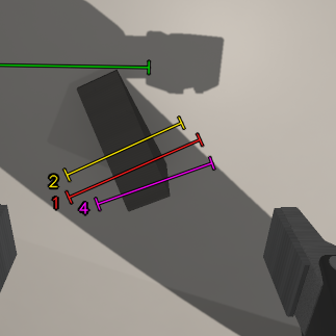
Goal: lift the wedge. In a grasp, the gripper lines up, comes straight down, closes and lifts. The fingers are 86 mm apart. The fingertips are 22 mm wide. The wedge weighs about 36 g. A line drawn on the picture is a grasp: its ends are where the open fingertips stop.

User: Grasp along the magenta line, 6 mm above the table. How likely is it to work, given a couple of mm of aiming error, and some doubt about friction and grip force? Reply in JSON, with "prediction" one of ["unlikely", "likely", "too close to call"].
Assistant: {"prediction": "likely"}
